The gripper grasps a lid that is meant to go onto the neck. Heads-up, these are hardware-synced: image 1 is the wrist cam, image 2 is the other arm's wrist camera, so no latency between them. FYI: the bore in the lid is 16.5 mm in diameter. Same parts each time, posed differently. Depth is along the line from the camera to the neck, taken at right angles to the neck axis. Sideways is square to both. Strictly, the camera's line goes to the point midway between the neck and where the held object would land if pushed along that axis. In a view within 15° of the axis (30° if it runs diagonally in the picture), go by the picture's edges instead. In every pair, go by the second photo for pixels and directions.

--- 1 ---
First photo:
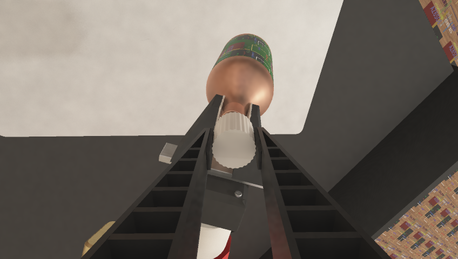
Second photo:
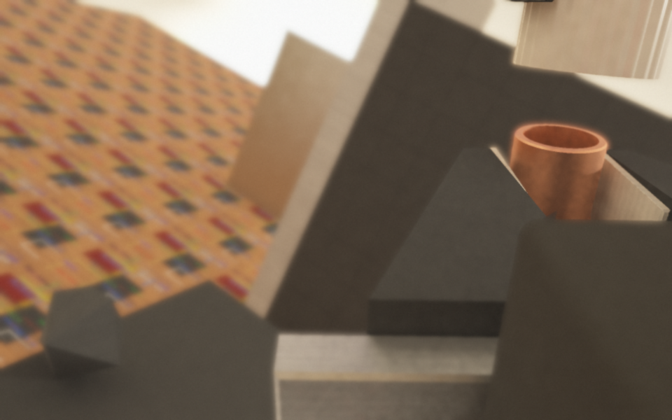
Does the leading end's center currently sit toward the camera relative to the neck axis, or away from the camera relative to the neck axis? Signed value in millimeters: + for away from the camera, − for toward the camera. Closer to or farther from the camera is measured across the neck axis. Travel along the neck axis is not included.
1
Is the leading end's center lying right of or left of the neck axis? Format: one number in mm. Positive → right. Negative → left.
1
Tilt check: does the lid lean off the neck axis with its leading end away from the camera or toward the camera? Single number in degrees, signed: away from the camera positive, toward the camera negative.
-8
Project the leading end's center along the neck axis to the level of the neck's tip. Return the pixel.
(569, 135)
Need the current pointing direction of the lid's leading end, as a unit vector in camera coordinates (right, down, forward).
[-0.09, 0.94, 0.33]

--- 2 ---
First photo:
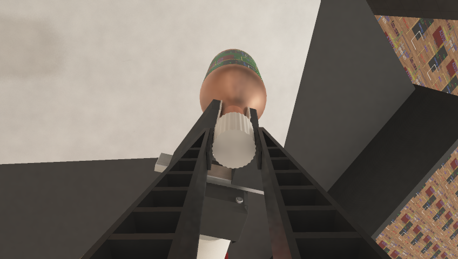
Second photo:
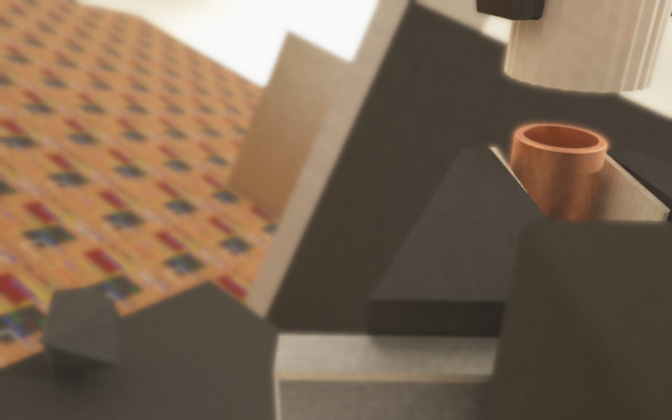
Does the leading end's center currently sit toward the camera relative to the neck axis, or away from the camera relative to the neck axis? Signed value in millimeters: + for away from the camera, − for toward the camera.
0
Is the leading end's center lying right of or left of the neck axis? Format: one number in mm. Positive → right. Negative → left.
0
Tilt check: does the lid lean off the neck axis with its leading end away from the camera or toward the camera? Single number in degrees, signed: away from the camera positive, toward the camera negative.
0
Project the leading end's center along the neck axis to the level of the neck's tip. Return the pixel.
(562, 135)
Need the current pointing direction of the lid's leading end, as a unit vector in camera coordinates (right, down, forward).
[-0.01, 0.90, 0.44]

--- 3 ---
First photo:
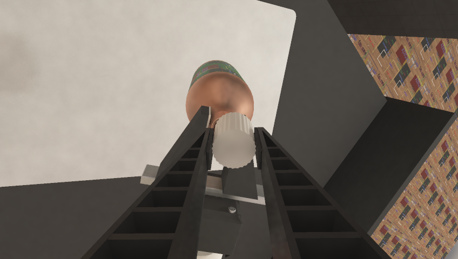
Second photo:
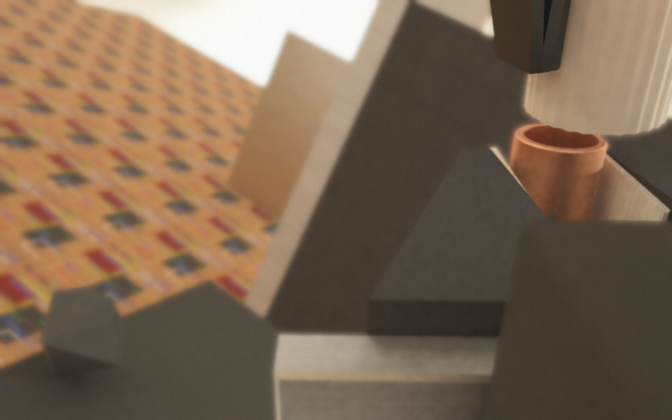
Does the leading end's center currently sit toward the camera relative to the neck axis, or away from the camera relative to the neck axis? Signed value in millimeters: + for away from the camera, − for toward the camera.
4
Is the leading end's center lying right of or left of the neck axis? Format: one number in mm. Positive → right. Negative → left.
4
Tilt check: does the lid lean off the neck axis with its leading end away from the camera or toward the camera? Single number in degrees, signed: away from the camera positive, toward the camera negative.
6
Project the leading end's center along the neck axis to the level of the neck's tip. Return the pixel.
(587, 133)
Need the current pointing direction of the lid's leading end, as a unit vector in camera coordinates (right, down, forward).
[0.05, 0.85, 0.52]

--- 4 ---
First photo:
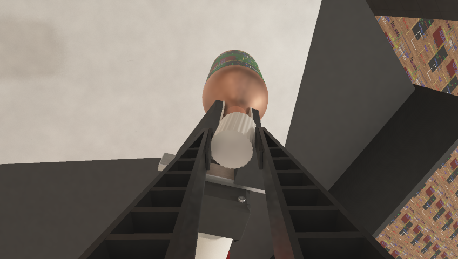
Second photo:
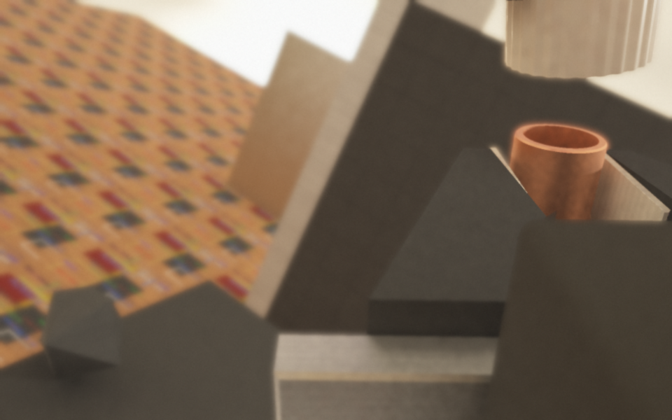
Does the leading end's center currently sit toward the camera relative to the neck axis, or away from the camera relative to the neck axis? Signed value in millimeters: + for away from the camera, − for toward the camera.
2
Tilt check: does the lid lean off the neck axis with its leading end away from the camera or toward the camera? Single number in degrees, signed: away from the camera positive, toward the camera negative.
6
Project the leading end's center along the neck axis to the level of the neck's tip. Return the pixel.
(560, 133)
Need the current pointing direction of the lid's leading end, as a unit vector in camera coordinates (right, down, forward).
[0.13, 0.86, 0.49]

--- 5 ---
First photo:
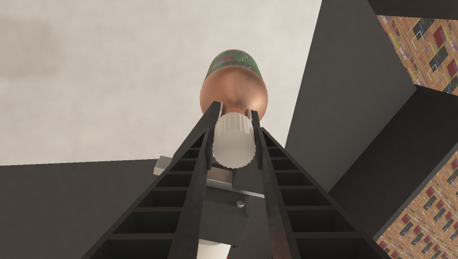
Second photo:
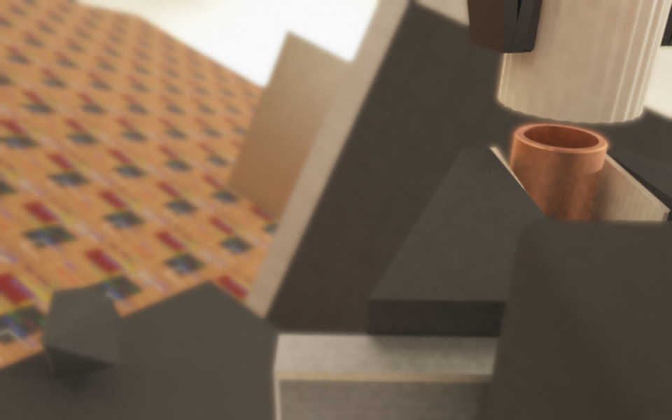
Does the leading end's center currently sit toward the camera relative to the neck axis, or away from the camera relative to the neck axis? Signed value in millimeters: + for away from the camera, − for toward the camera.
0
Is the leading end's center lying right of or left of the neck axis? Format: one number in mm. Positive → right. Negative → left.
0
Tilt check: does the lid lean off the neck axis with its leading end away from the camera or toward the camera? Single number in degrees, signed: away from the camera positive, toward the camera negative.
0
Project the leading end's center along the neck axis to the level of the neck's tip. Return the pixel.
(560, 136)
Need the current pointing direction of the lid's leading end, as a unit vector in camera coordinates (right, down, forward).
[-0.01, 0.90, 0.44]

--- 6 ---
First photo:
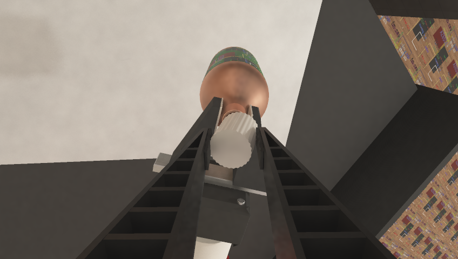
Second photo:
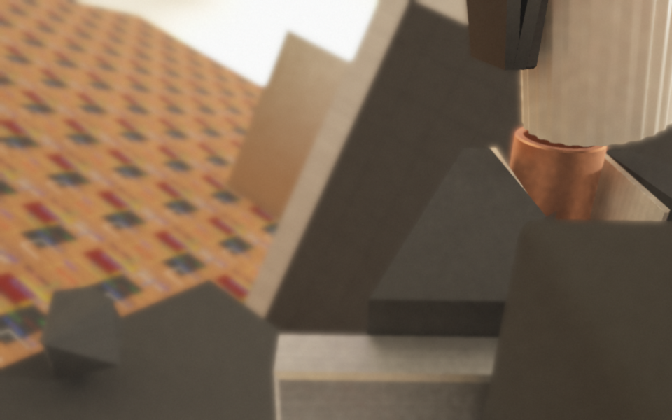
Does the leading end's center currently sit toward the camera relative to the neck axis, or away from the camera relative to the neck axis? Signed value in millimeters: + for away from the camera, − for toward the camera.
-1
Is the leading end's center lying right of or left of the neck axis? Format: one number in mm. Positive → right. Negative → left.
4
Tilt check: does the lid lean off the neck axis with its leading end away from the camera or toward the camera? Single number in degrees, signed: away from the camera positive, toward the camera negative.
9
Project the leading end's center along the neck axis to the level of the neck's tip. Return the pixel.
(588, 141)
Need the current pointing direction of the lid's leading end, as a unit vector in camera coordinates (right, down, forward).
[0.19, 0.85, 0.50]
